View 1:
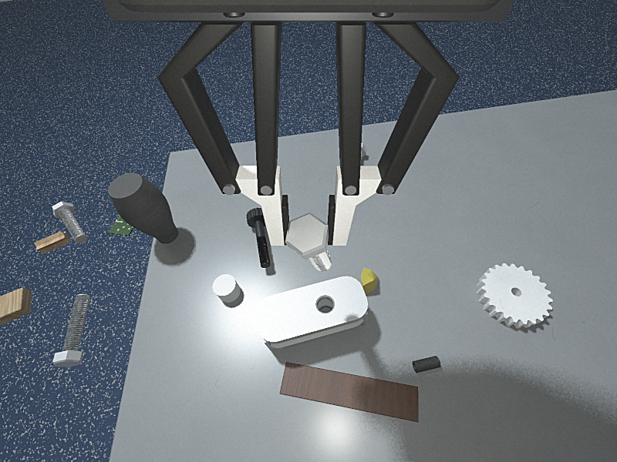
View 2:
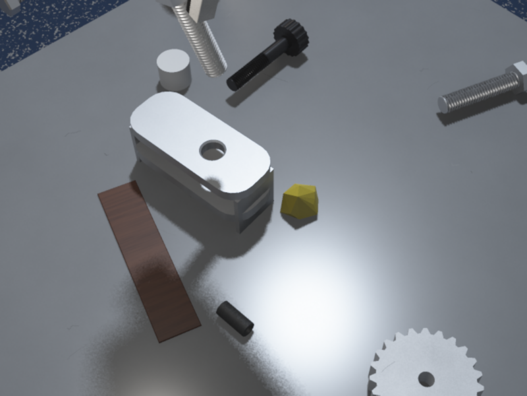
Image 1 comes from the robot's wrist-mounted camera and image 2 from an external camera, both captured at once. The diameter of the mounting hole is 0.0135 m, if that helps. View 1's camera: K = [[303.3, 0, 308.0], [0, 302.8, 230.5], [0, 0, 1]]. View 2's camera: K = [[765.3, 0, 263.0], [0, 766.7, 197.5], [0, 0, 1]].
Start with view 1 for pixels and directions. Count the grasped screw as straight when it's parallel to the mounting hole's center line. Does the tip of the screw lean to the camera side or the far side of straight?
It leans to the far side, by 14°.

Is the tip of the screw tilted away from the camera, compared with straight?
Yes

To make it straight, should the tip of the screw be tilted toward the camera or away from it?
The tip should be tilted 14° toward the camera.

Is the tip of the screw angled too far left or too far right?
Too far right

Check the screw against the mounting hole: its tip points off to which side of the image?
Right

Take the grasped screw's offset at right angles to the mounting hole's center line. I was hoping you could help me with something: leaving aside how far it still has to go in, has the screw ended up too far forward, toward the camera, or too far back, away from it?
back

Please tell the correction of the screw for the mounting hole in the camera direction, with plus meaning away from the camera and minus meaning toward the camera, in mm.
-6.9 mm
